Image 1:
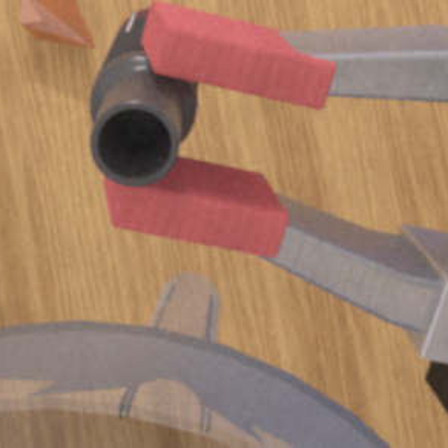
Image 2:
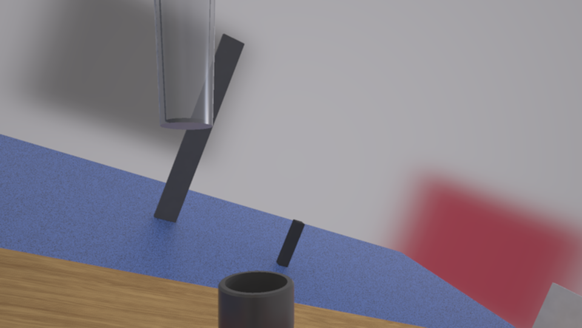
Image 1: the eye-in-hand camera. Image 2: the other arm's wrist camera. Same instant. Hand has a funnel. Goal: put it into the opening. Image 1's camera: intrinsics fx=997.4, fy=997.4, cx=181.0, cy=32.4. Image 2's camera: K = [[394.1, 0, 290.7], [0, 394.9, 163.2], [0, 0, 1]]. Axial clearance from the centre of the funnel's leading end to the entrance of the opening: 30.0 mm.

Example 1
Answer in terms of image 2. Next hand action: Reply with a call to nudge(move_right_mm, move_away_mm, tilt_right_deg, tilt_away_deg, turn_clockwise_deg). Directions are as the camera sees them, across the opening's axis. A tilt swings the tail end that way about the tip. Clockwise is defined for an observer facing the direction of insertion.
nudge(12.2, 11.0, 1, -5, 0)
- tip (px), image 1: (190, 300)
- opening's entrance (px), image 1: (134, 144)
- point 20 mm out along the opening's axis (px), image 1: (124, 185)
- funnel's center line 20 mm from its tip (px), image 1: (173, 376)
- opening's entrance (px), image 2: (256, 281)
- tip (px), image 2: (186, 126)
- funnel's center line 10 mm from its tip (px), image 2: (186, 65)
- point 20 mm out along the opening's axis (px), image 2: (256, 181)
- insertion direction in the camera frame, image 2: [0.00, 1.00, 0.03]
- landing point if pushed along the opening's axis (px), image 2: (188, 307)
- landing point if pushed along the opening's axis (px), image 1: (192, 220)
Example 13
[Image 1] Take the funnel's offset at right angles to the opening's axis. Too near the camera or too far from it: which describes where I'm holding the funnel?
Too far from it.
